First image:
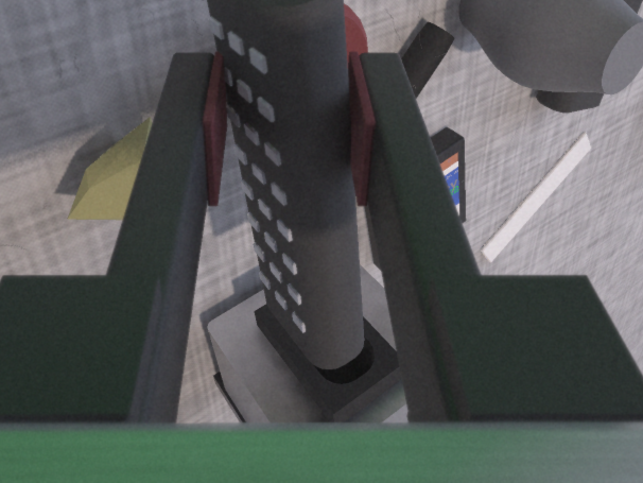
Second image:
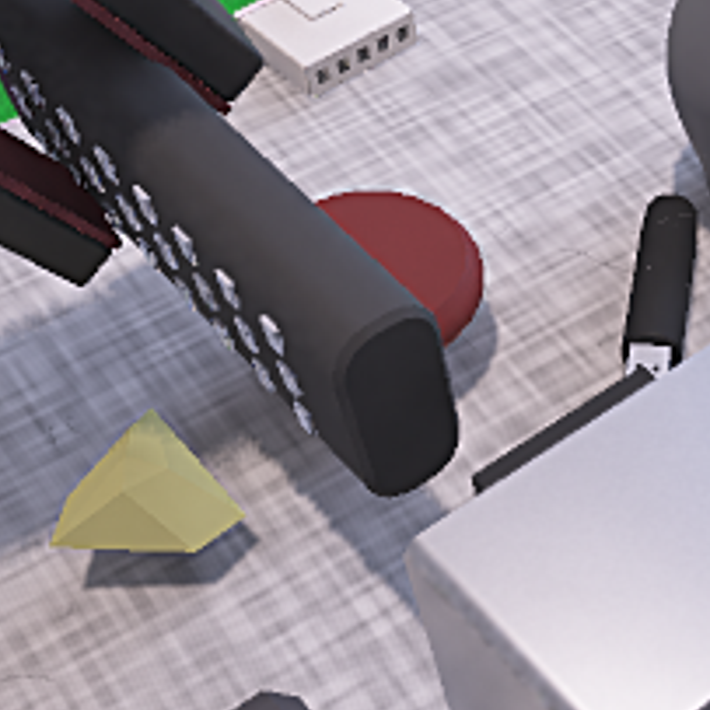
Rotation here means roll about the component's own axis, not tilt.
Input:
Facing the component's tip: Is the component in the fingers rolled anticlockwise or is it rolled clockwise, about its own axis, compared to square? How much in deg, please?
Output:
Clockwise, 32 degrees

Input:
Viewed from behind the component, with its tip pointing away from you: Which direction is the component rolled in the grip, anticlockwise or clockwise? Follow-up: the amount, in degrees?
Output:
Anticlockwise, 32 degrees

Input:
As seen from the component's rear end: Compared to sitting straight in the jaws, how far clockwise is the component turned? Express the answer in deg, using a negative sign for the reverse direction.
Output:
-32
